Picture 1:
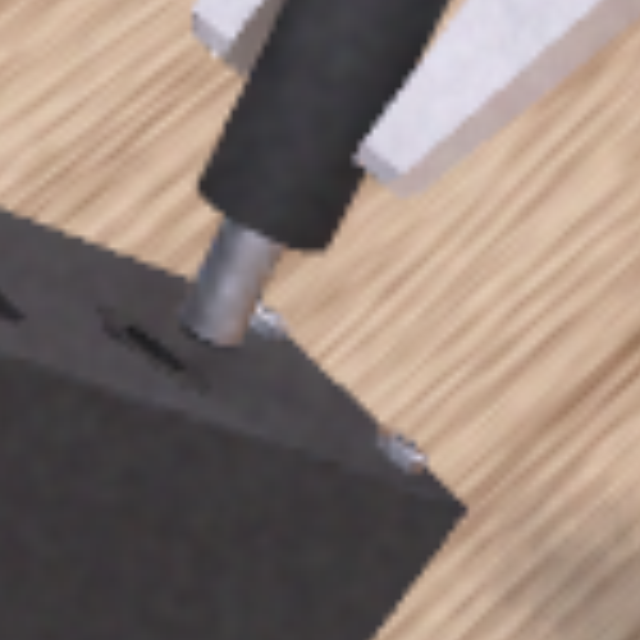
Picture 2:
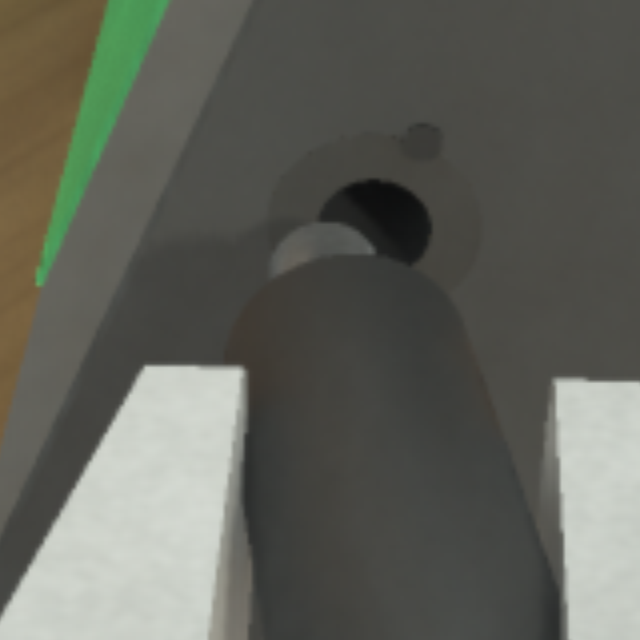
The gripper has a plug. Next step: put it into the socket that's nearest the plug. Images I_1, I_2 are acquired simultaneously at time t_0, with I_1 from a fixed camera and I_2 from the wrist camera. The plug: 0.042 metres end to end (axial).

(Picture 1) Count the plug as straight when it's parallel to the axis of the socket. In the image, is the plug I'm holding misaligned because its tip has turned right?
Yes
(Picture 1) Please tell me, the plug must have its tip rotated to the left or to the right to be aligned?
To the left.
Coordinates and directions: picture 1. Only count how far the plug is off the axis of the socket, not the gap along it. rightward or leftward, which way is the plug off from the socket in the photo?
rightward
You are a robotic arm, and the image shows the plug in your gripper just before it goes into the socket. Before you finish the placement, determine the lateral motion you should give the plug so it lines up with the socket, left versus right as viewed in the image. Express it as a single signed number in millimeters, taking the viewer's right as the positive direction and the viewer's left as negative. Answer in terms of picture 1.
-2.6 mm
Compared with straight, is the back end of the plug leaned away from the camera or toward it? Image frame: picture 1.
Toward the camera
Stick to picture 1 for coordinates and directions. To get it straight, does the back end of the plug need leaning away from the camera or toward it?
Away from the camera
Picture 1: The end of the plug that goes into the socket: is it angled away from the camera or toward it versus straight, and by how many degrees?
Away from the camera, 6°
